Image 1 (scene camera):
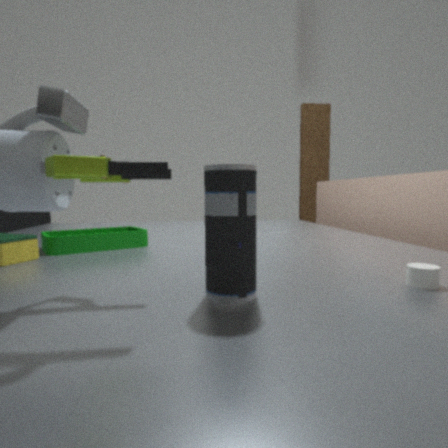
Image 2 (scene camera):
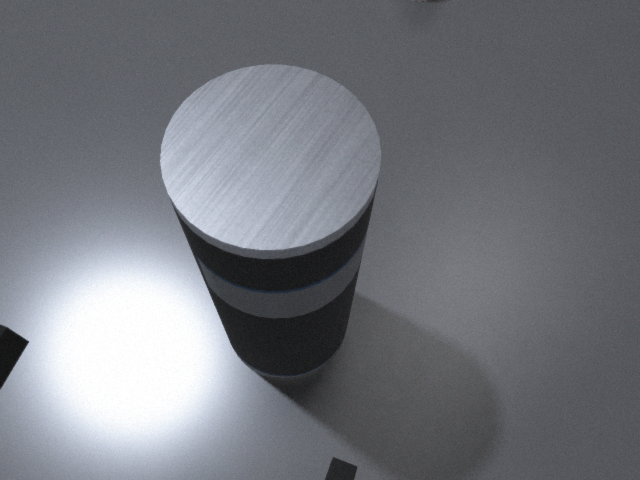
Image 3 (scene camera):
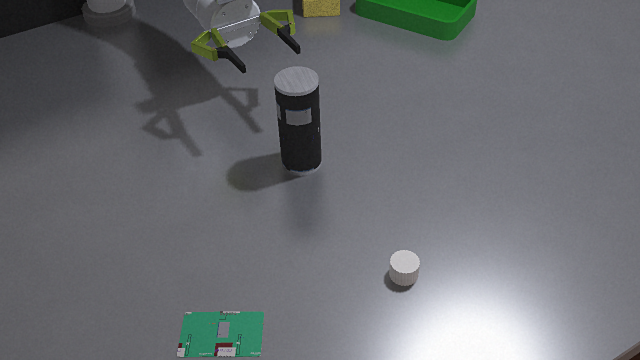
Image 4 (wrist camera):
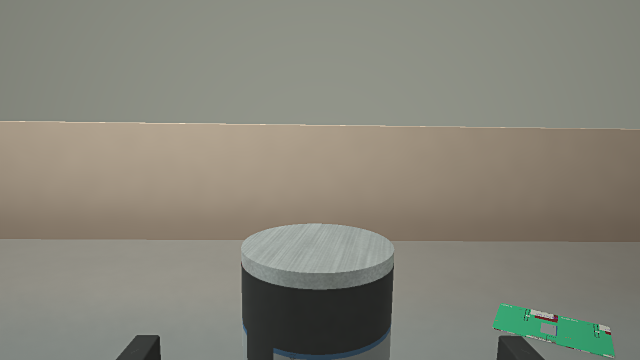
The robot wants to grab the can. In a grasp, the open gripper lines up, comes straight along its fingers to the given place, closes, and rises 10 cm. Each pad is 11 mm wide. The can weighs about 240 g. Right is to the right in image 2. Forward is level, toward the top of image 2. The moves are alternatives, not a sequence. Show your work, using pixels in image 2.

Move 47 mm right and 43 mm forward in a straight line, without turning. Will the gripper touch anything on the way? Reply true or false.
Path of the gripper's tip: (169, 394) to (386, 214)
Height above the table: 128 mm to 128 mm
After 43 mm, a finger hits the can at (175, 206).
Answer: true

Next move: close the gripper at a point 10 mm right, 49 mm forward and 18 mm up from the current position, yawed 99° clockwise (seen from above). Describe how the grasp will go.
Open fingertips: (120, 284) and (307, 41)
Their height above the table: 146 mm
Way in: clear.
Between the pads: nothing. They close 6 mm to the side of it.
Answer: The fingers miss it, and close on air.

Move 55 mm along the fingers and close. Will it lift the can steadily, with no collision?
Open fingertips: (139, 137) and (411, 229)
Their height above the table: 128 mm
Way in: clear.
The fingers overlap it by 21 mm from their tips.
Width at the pads: 51 mm
Once gripped, the pads press on it about 15° from head-on.
Weight: about 240 g
Center of mass: (281, 260)
The pads can hold that.
Answer: Yes.

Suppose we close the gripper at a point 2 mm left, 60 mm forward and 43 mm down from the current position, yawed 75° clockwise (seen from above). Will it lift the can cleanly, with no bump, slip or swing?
Open fingertips: (191, 338) and (231, 134)
Their height above the table: 85 mm
Way in: clear.
The fingers overlap it by 5 mm from their tips.
They meet a corner or a slope.
That's too steep for friction to hold.
Answer: No.

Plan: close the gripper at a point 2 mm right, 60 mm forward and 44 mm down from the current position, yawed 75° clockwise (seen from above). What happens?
Open fingertips: (204, 341) and (242, 136)
Their height above the table: 85 mm
Way in: clear.
The fingers overlap it by 9 mm from their tips.
They meet a corner or a slope.
That's too steep for friction to hold.
Answer: It slips out as the fingers close.

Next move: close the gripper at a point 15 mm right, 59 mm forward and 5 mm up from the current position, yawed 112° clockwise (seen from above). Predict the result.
Open fingertips: (139, 243) and (352, 62)
Their height above the table: 133 mm
Way in: clear.
The fingers overlap it by 22 mm from their tips.
Width at the pads: 51 mm
Once gripped, the pads press on it about 10° from head-on.
Weight: about 240 g
Center of mass: (281, 260)
The pads can hold that.
Answer: It's held firmly, and lifts cleanly.

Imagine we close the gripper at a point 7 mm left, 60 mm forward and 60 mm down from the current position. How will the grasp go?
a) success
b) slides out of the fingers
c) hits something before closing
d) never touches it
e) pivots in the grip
Open fingertips: (109, 215) and (300, 284)
Their height above the table: 68 mm
Way in: a finger hits the can at (279, 329).
Answer: c
